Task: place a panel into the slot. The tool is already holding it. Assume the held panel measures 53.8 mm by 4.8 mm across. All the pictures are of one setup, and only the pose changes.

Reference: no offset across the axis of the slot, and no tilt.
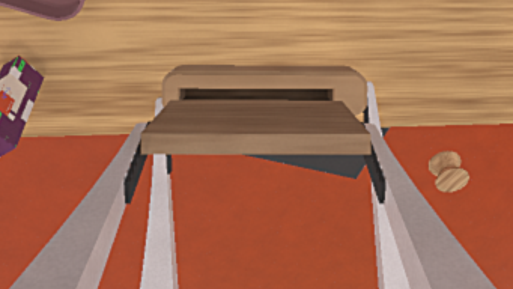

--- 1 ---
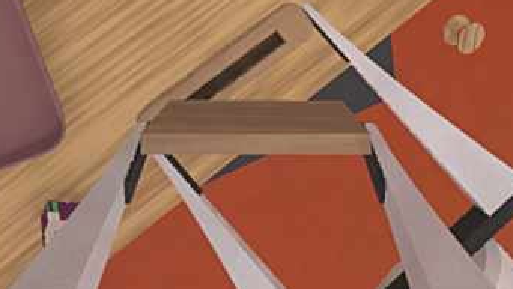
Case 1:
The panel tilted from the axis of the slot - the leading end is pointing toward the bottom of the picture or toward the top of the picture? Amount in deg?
Up, 2°
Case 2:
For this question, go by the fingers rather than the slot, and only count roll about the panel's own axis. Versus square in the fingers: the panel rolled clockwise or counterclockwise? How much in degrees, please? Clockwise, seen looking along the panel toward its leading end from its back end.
0°
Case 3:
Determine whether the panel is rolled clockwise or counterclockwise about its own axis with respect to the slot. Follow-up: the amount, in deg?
Clockwise, 37°
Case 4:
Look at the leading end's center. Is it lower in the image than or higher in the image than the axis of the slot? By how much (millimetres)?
Lower, 5.5 mm
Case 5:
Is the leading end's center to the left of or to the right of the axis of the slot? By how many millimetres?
Right, 12.3 mm

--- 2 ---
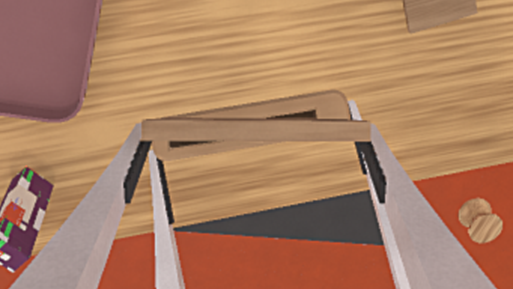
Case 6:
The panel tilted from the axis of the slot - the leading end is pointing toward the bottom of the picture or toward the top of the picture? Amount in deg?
0°
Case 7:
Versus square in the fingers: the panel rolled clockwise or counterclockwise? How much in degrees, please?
0°
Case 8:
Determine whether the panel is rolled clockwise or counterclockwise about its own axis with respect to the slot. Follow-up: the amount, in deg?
Clockwise, 9°
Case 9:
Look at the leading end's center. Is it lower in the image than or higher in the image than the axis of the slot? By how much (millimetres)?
Higher, 2.0 mm
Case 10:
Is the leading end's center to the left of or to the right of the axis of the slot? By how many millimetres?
Right, 5.2 mm

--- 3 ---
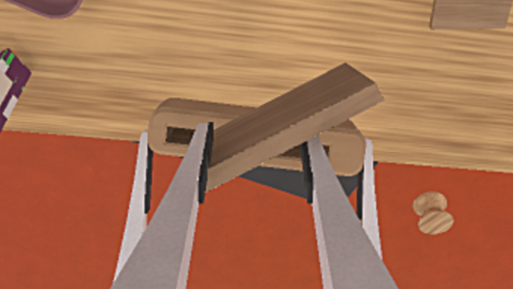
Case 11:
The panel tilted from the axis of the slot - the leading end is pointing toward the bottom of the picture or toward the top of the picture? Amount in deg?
0°
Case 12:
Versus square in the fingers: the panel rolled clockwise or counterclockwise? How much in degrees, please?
Counterclockwise, 27°
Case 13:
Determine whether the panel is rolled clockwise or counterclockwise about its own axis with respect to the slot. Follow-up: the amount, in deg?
Counterclockwise, 34°
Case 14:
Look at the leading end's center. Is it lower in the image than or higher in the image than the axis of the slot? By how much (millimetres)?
Higher, 13.8 mm
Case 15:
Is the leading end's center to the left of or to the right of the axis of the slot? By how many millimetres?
Right, 8.0 mm
